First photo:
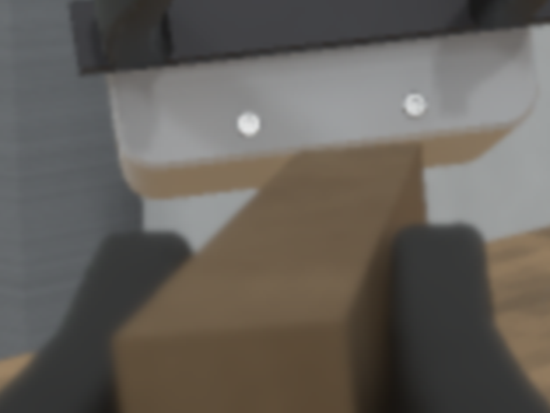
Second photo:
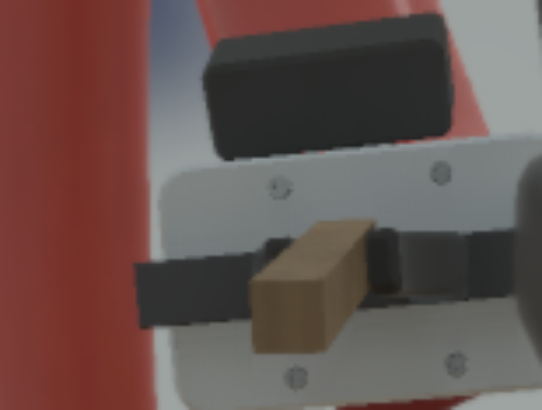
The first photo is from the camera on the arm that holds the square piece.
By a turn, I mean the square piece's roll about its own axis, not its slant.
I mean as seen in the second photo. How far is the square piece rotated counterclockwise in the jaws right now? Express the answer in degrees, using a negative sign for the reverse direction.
-3.3
